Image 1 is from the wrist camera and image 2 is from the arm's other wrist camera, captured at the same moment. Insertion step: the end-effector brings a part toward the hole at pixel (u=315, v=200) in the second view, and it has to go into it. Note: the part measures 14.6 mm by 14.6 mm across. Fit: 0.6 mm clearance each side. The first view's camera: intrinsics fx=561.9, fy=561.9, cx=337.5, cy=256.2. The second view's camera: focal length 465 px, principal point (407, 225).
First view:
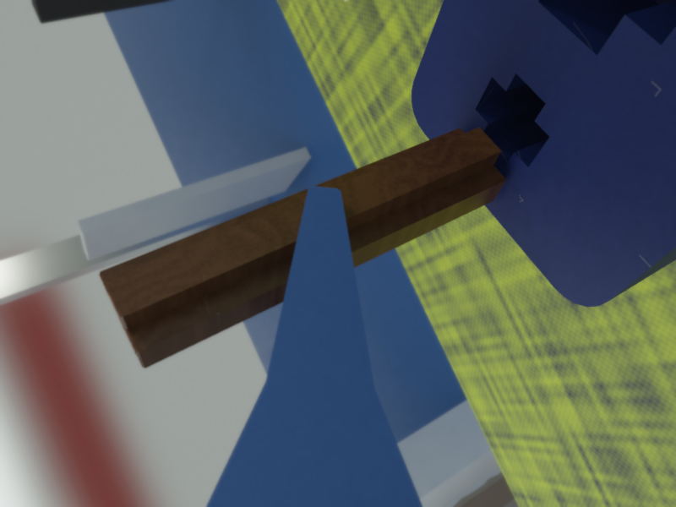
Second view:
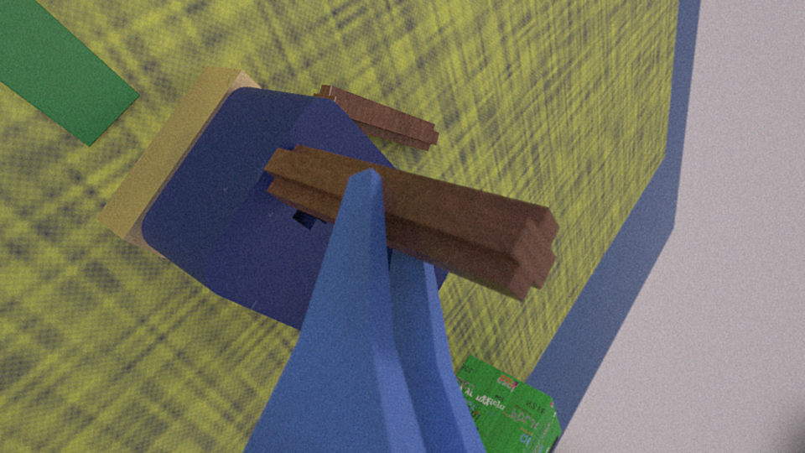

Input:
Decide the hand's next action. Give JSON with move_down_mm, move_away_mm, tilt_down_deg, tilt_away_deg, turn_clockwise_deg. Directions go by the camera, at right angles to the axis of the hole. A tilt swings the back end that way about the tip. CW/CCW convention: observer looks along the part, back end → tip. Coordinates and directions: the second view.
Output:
{"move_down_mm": 4.5, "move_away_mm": 11.6, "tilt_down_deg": 0, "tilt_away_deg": 2, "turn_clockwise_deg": 0}
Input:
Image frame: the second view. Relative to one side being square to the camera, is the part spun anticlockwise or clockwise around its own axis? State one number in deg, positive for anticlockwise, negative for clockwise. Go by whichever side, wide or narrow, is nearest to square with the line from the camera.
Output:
-17.2
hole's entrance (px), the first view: (510, 122)
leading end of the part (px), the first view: (477, 163)
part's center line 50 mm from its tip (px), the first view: (253, 262)
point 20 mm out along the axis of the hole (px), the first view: (424, 153)
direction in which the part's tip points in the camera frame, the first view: [0.84, -0.39, 0.39]
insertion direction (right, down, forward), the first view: [0.84, -0.36, 0.42]
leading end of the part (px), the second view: (290, 173)
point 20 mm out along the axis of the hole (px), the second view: (364, 218)
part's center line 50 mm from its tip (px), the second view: (433, 221)
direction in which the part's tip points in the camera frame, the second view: [-0.71, -0.25, 0.65]
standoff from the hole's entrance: 0.5 mm
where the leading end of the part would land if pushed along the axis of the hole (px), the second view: (289, 173)
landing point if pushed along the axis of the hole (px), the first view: (479, 163)
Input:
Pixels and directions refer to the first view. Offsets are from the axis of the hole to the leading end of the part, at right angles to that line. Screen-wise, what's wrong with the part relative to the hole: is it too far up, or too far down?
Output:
It's too far down on the screen.
